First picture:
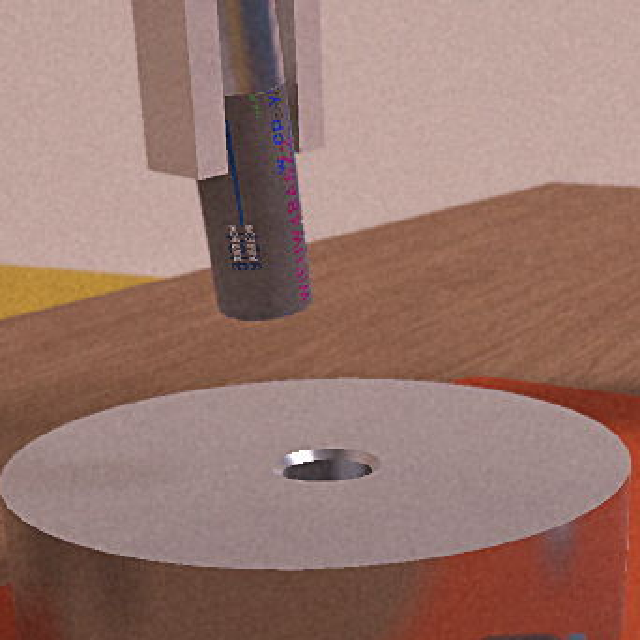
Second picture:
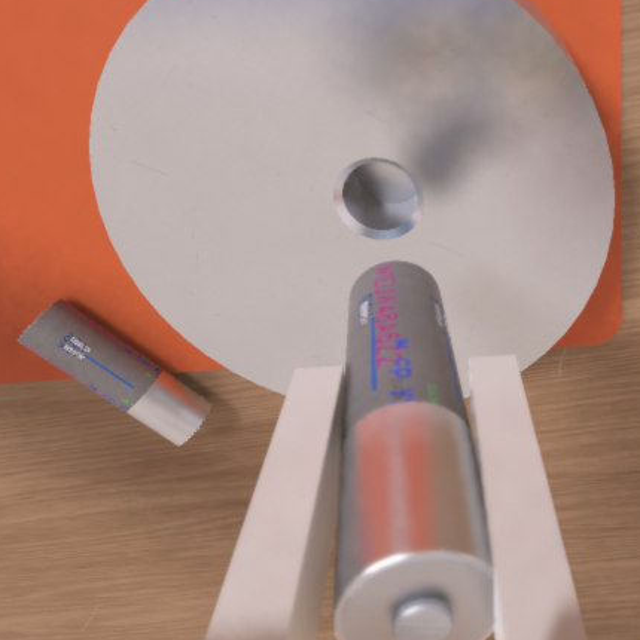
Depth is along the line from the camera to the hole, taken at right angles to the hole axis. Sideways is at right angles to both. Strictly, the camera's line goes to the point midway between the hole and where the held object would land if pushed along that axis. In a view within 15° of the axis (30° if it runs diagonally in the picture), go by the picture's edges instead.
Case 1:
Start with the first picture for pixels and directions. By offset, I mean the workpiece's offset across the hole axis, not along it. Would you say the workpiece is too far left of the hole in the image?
Yes

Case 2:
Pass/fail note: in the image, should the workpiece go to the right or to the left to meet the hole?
To the right

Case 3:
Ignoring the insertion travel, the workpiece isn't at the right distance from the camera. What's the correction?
Move it farther from the camera.

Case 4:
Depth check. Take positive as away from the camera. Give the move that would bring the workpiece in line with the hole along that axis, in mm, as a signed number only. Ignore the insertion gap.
+2.7

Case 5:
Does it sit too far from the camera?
No.

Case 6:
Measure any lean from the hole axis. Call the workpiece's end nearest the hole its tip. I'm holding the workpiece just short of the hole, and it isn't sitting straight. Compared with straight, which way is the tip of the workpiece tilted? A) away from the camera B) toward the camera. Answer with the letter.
A

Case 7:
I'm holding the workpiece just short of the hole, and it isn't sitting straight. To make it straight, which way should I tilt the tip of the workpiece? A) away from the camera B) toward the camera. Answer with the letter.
B

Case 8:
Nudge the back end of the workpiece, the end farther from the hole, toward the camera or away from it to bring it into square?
Away from it

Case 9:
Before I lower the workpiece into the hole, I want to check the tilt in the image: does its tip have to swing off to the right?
No

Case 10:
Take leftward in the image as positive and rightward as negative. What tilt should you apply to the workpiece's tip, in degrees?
4.8°

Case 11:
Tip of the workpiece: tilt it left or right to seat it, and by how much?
Left by 4.8°
